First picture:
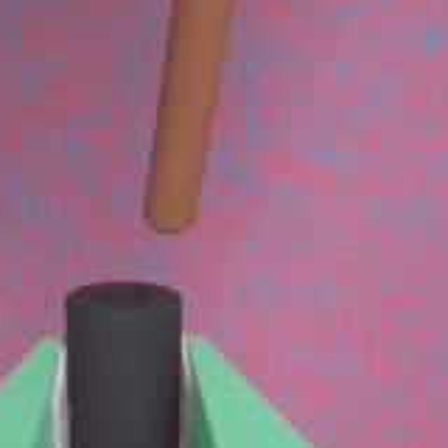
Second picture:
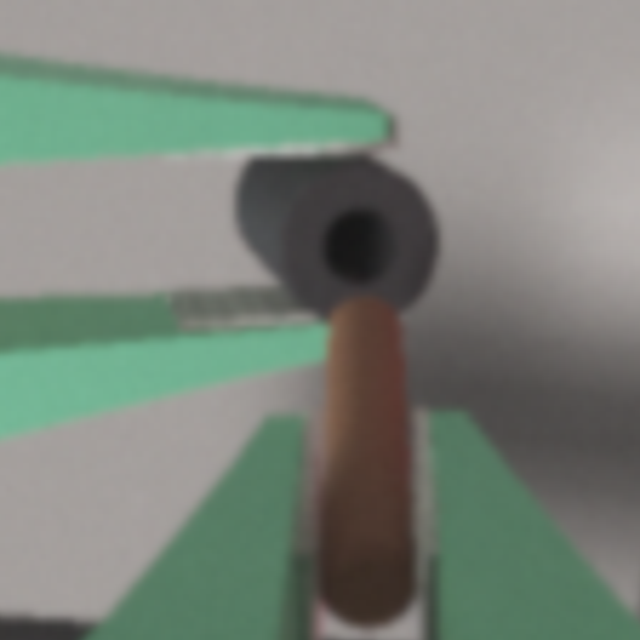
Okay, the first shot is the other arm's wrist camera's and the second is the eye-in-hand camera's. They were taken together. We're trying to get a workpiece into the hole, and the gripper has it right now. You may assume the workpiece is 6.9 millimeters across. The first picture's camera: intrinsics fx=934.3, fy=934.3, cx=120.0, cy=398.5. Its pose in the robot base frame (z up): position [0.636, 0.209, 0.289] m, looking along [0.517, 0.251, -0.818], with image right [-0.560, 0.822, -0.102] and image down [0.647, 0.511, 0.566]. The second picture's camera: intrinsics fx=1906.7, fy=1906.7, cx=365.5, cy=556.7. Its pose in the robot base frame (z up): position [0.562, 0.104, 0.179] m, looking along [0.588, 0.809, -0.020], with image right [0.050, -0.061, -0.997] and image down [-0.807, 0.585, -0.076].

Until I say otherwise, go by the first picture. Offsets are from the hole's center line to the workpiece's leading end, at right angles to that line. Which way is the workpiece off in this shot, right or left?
It's off to the right.
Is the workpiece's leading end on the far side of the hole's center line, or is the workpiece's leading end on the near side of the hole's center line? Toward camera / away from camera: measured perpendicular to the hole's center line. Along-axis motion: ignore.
Near side
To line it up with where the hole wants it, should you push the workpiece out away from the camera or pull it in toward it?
Push out
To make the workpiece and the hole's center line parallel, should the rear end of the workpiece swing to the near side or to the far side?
Far side
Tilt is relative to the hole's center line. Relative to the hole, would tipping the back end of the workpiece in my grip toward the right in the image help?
No
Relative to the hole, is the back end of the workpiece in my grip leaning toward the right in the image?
Yes
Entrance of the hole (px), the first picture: (123, 295)
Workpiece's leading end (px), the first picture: (167, 226)
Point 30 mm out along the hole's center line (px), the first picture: (122, 60)
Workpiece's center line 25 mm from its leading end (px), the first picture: (199, 24)
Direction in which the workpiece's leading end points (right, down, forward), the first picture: [-0.12, 0.82, 0.56]
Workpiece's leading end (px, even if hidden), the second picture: (365, 329)
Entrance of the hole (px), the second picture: (359, 246)
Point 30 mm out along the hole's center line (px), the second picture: (439, 309)
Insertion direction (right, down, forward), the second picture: [-0.22, -0.32, 0.92]
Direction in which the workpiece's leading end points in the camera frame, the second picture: [0.00, -0.45, 0.90]
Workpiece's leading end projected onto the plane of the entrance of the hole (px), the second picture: (343, 308)
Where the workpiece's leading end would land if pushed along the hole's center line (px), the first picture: (166, 299)
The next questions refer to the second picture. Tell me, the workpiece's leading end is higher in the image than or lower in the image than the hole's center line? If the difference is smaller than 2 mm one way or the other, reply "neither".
Lower
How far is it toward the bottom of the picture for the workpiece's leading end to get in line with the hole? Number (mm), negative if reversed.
-6
